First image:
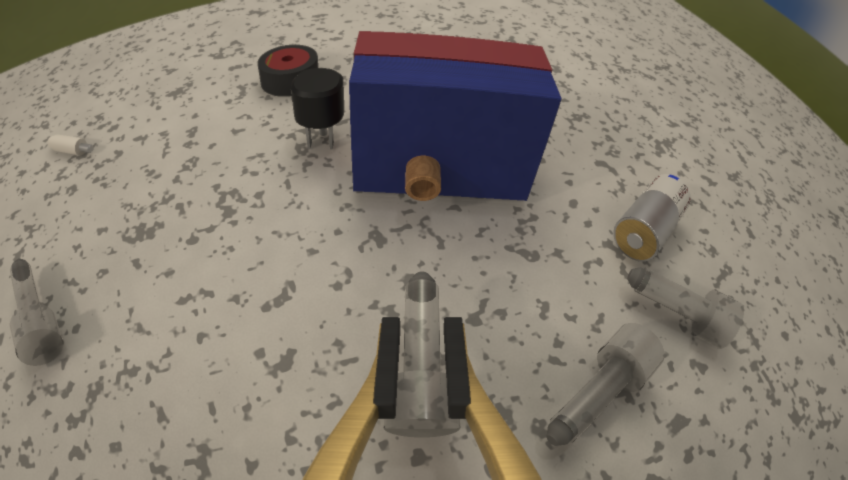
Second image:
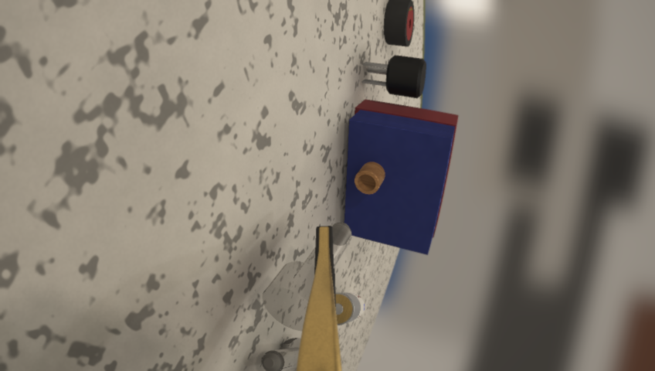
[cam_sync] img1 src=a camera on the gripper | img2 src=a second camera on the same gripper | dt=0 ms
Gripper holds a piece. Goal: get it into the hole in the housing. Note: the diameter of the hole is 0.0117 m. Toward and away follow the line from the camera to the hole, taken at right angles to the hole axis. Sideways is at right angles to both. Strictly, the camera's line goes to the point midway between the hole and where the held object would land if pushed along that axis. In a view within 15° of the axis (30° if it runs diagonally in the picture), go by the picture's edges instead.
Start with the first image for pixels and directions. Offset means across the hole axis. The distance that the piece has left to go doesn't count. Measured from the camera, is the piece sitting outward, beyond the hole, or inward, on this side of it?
Inward
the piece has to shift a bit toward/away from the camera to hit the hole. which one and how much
away, 3.7 mm
